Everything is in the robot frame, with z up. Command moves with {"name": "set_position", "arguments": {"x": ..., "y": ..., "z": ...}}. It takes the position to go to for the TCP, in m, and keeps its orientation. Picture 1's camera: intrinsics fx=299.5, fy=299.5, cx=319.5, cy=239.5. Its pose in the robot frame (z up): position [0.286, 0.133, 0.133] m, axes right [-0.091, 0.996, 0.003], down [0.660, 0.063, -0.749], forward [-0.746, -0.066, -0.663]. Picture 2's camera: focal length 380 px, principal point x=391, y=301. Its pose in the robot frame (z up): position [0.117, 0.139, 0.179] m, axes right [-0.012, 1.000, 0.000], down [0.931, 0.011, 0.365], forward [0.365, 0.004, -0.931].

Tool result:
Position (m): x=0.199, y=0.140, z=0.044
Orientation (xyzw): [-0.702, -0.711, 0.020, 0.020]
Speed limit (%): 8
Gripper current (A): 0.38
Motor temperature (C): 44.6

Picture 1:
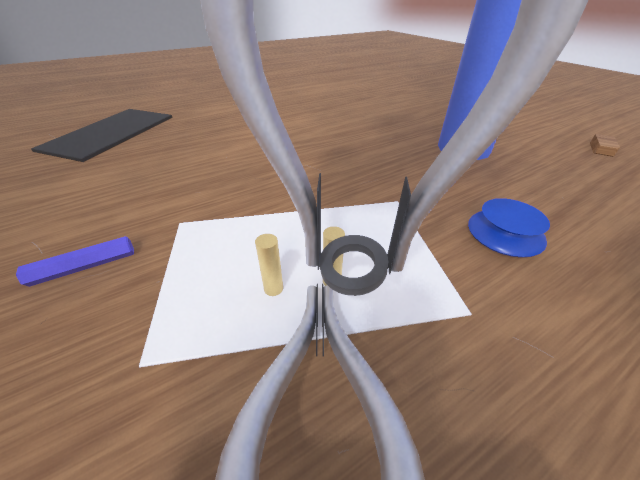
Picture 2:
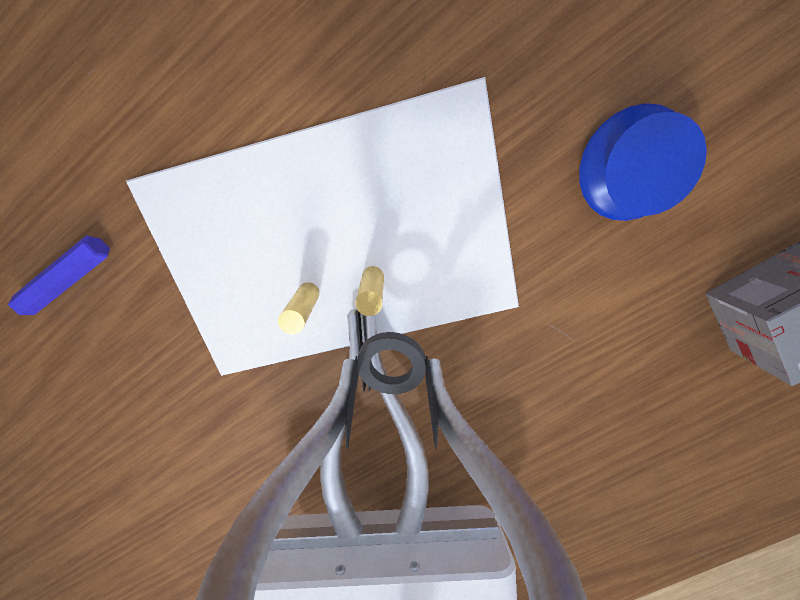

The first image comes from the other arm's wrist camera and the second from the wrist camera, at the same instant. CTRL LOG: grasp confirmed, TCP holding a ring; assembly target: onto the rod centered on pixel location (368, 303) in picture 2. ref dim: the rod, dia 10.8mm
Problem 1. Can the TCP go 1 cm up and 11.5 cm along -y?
{"name": "set_position", "arguments": {"x": 0.199, "y": 0.025, "z": 0.054}}
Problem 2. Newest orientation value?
[-0.702, -0.711, 0.020, 0.020]
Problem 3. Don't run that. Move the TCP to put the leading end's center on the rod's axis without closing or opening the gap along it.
{"name": "set_position", "arguments": {"x": 0.175, "y": 0.130, "z": 0.044}}
